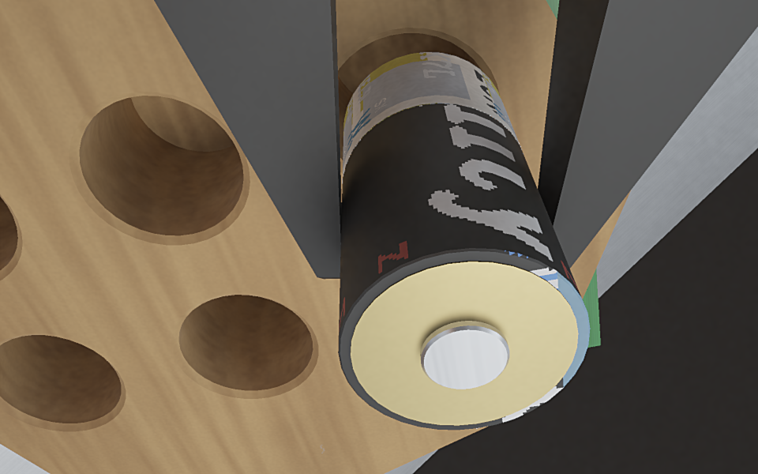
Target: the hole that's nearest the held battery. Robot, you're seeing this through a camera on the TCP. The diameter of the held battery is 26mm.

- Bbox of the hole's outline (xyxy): [324, 36, 493, 190]
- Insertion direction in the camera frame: [-0.02, -0.59, 0.81]
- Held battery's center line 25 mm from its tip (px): (439, 215)
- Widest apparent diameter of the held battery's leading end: 162 px
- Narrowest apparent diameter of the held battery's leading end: 144 px
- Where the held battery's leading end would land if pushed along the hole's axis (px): (421, 115)
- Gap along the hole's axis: 4.9 mm
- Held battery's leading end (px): (424, 129)
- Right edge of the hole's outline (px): (492, 104)
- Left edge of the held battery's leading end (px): (345, 142)
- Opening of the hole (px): (408, 118)
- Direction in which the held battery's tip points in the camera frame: [-0.02, -0.59, 0.81]
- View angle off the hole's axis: 26°
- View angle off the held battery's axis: 27°
